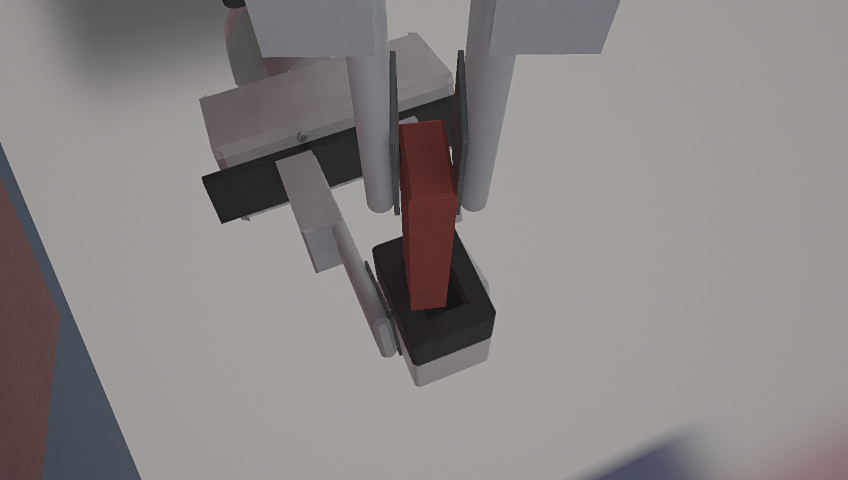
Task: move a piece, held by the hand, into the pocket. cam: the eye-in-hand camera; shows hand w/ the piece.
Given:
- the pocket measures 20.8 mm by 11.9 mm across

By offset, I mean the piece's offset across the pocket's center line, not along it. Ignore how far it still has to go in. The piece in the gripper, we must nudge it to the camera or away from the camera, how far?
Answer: Away from the camera, 1 mm.

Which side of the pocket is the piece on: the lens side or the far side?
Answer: the lens side

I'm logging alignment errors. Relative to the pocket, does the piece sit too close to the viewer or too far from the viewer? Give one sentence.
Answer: It sits too close to the viewer.

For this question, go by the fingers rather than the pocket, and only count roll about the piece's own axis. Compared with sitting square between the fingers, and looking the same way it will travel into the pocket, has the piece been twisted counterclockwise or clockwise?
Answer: counterclockwise

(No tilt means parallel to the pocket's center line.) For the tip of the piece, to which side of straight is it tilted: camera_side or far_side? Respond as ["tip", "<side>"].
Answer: ["tip", "far_side"]

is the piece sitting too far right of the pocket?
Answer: no

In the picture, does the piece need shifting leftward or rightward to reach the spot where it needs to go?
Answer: It needs shifting rightward.

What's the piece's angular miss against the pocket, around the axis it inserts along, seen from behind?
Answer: 14.2 degrees clockwise

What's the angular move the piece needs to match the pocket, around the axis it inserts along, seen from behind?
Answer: 14.2 degrees counterclockwise
